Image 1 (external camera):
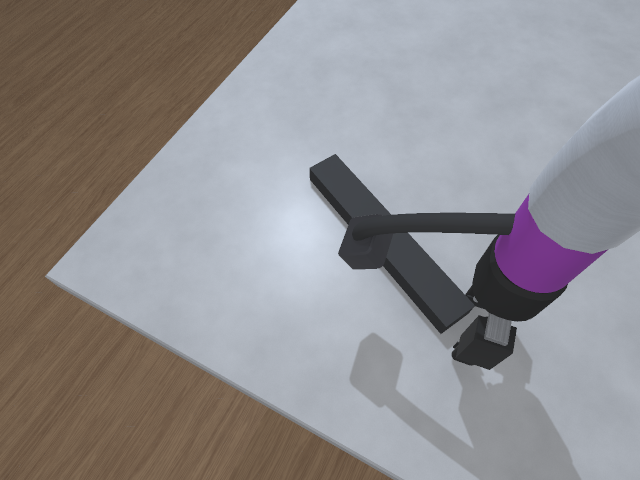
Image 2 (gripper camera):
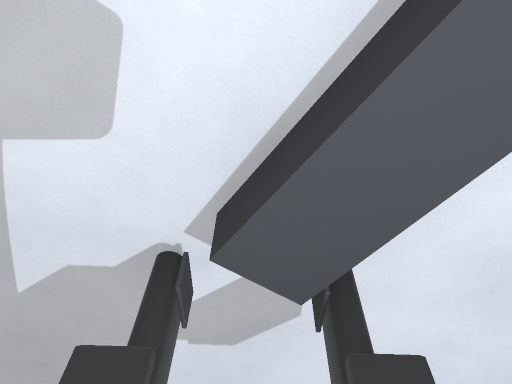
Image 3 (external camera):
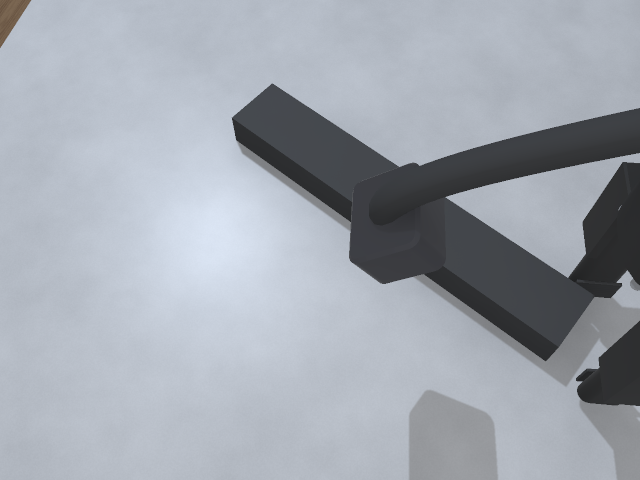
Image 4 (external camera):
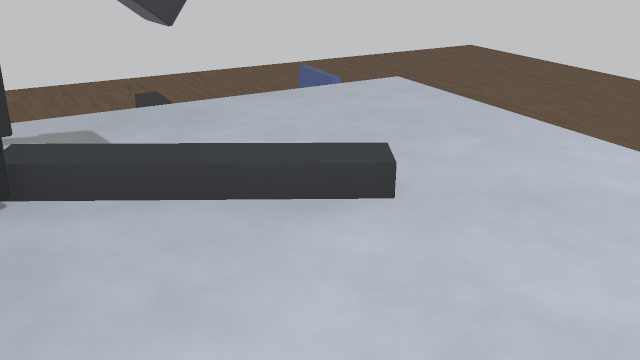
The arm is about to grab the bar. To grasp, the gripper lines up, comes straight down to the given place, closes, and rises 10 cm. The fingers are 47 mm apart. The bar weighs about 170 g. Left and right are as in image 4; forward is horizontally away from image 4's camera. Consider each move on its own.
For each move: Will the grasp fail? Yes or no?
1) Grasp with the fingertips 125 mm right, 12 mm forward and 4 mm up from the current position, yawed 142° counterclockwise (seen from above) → No
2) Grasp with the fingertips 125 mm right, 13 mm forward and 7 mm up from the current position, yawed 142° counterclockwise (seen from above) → No
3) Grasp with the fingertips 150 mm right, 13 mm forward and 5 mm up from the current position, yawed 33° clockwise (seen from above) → No
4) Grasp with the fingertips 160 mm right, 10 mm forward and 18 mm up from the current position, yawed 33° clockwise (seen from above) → Yes
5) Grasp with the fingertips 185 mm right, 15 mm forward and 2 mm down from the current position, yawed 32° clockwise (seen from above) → No
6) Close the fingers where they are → Yes
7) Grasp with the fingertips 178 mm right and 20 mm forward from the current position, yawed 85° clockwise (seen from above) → Yes
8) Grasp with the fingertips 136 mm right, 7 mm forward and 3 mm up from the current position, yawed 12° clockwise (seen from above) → Yes
